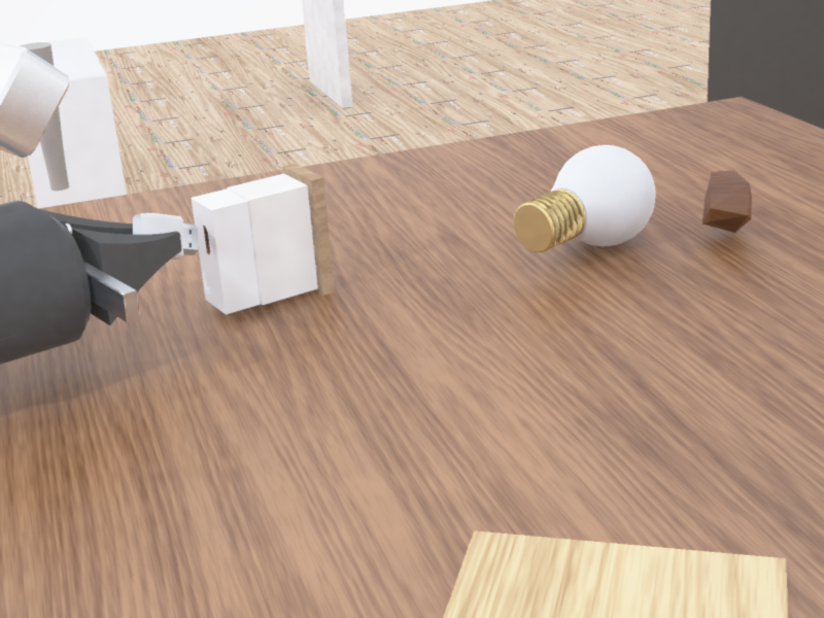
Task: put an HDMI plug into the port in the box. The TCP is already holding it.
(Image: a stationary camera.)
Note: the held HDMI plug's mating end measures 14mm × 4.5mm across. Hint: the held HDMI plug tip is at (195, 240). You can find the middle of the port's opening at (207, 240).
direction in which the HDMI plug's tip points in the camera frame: [0.73, 0.06, 0.68]
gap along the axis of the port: 5.6 mm
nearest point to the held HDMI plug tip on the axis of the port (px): (195, 243)
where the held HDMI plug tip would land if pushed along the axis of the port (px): (206, 237)
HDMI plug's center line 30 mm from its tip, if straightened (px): (133, 256)
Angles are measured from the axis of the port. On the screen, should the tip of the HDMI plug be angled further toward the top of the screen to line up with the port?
Yes
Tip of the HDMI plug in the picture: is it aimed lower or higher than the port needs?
lower
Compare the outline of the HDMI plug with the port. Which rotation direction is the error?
Counterclockwise
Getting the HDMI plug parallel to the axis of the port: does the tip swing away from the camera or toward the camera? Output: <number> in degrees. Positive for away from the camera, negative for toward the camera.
-15
